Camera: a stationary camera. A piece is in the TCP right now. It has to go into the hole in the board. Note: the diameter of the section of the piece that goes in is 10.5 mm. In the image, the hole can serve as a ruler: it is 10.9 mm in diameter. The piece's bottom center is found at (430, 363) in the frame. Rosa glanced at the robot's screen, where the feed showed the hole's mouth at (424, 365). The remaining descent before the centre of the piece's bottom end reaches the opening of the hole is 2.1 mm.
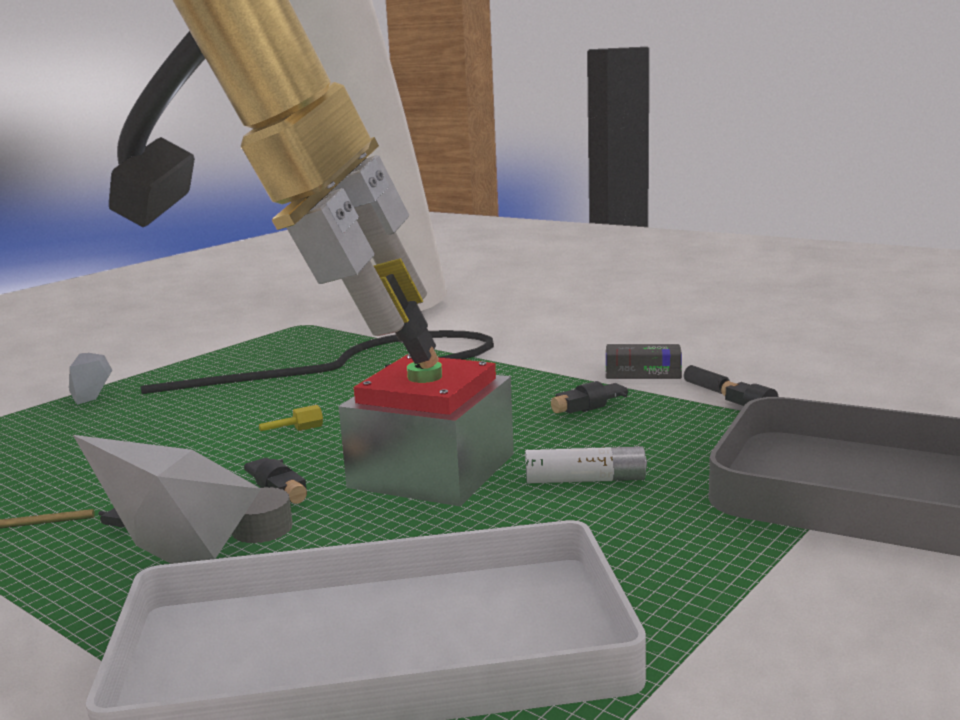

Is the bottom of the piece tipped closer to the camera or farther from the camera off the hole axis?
farther

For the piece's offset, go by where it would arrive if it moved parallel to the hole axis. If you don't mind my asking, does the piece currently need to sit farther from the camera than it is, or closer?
farther

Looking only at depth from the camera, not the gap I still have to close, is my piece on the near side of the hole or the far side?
It's on the near side.

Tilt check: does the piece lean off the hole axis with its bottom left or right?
right

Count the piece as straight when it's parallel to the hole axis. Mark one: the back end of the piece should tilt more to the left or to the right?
right

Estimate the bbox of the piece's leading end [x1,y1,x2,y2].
[422, 358, 438, 368]

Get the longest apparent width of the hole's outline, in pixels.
19 px

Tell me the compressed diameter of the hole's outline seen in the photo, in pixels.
6 px

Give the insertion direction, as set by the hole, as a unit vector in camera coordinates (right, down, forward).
[0.05, 0.95, 0.30]

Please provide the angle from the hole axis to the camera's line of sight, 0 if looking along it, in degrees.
72 deg

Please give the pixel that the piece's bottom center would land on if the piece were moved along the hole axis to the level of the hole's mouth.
(430, 367)

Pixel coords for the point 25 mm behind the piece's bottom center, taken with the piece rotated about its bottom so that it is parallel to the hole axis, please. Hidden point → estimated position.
(427, 319)
